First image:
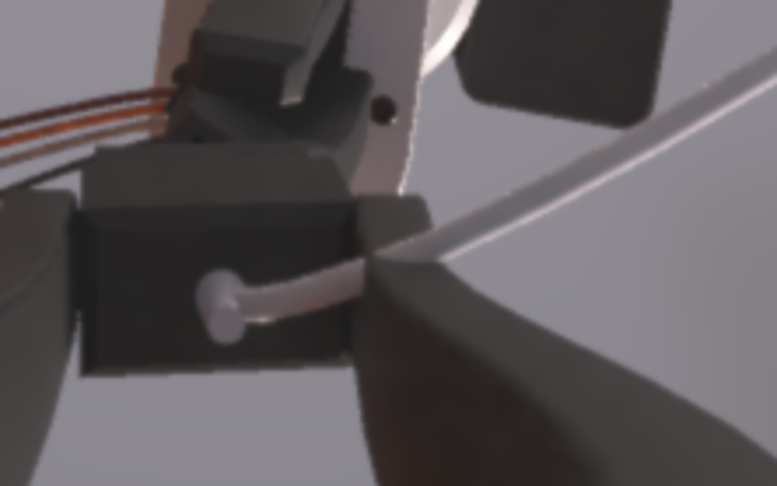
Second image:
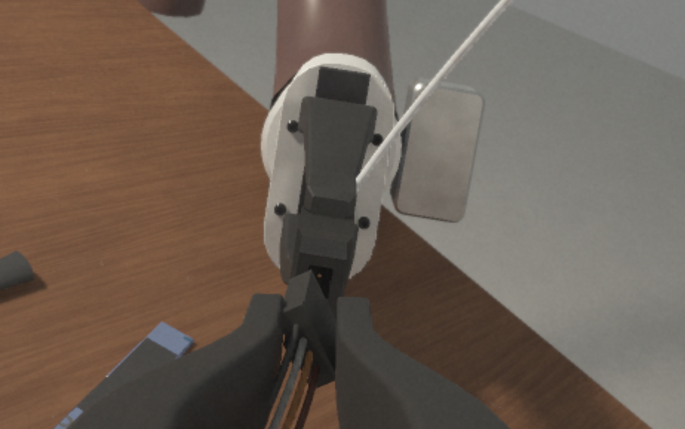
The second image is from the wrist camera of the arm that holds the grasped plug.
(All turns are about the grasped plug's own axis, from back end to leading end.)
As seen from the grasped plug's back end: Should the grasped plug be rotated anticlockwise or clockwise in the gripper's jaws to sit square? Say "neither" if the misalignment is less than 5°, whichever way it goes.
Clockwise
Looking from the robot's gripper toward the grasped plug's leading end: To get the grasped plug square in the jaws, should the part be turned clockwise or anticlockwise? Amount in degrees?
Clockwise, 27°
